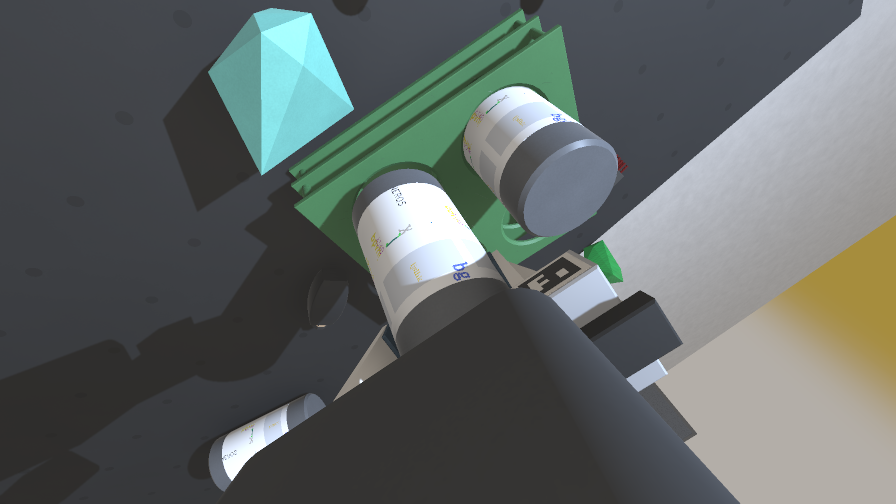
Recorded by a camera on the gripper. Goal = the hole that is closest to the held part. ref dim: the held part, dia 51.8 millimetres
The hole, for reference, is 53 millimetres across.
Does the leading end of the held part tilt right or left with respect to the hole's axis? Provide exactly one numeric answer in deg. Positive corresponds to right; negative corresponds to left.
-0.7
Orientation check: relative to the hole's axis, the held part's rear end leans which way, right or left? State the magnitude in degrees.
0.7 degrees right
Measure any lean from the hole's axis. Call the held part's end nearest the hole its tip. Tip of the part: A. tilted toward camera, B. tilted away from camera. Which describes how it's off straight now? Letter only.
A
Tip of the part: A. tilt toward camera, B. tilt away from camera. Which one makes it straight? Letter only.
B
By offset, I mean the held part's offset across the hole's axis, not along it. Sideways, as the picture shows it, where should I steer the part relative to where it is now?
Further right
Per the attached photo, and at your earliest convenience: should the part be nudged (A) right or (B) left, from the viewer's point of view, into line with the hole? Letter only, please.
A
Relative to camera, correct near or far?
Far
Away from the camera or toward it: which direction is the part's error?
Toward the camera.
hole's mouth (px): (402, 206)
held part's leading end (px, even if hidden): (399, 208)
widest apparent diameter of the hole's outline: 93 px
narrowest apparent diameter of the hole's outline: 73 px
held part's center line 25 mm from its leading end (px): (414, 238)
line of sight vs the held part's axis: 41.4 degrees
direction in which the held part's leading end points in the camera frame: [-0.39, -0.67, 0.63]
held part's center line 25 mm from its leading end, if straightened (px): (412, 236)
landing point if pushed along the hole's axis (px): (394, 199)
